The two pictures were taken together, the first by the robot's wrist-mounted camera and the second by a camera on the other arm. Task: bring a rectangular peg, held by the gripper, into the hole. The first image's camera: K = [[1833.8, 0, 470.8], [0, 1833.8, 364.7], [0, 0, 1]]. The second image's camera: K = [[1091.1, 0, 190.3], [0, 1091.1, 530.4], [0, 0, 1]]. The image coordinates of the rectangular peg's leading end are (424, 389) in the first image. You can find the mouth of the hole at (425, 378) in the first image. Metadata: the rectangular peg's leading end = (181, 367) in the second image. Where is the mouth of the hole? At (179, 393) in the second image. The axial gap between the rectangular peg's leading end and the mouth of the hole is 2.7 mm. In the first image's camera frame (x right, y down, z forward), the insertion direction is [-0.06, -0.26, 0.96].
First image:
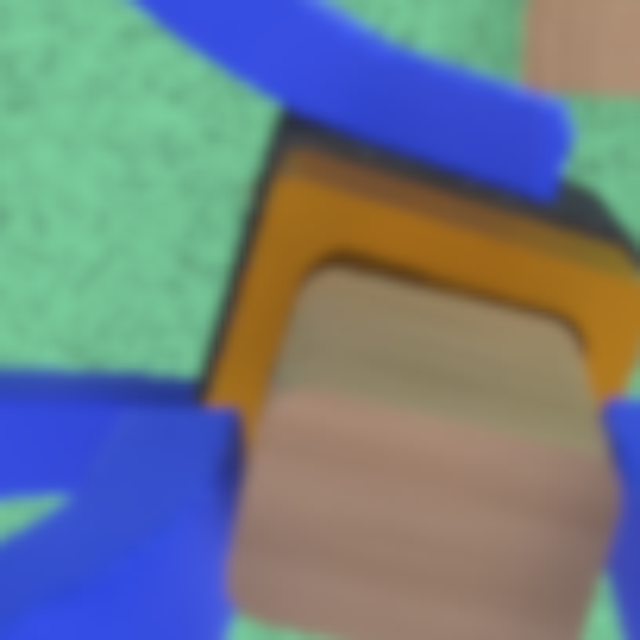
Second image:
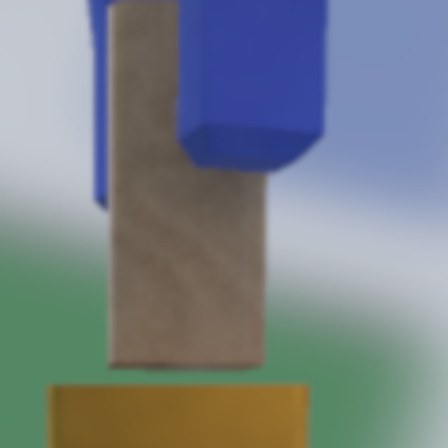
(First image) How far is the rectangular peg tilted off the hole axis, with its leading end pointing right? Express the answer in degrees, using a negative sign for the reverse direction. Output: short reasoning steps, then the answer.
Leading end at (424, 389)
30 mm back along its center line: (422, 523)
If it were straight, that would be at (443, 524)
The difference has a component of 20.7 px left
At about 16.3 px/mm, that's 20.7 / 16.3 = 1.3 mm
Its back end leans asin(1.3 / 30) = 2° that way, so its leading end points right
=> +2
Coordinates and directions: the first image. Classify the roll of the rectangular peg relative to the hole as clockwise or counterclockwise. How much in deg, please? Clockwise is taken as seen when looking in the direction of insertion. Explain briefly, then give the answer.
Across its leading end, its midline runs from (283, 356) to (563, 422)
Matched to the hole, that would run from (286, 347) to (560, 431)
So it's rolled about 4° counterclockwise
=> Counterclockwise, 4 degrees
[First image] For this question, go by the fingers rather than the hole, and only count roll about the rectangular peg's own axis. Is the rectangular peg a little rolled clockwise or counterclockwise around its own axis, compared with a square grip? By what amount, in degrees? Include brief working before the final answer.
Across its leading end, its midline runs from (283, 356) to (563, 422)
Square in the fingers, that would run from (280, 392) to (567, 387)
So it's rolled about 15° clockwise
=> Clockwise, 15 degrees
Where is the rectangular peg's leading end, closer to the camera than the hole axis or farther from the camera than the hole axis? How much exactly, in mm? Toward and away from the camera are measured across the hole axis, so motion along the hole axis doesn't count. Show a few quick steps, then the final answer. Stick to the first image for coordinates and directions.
The first image: leading end at (424, 389), hole at (425, 378)
The second image: leading end at (181, 367), hole at (179, 393)
Let g be the gap along the axis, d the offset away from the first image's camera, and s the offset to the right in the first image
s ≈ -0.3 mm
In the first image it looks 0.9 mm out along the axis: 0.27 g + 0.96 d = 0.9
In the second image it looks 2.7 mm out along the axis: 1.0 g - 0.02 d - 0.05 s = 2.7
Solving: g = 2.7 mm, d = 0.2 mm
=> Farther, 0.2 mm
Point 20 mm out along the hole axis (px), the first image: (437, 457)
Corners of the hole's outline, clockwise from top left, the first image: (314, 236), (599, 324), (532, 513), (253, 432)
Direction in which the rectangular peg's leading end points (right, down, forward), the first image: [-0.02, -0.26, 0.97]
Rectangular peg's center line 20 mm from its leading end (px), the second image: (183, 170)
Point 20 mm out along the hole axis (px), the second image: (179, 199)
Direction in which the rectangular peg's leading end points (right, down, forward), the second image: [-0.01, 0.99, 0.11]
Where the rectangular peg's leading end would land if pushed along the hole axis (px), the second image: (181, 393)
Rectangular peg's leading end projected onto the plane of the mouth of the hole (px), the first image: (423, 380)
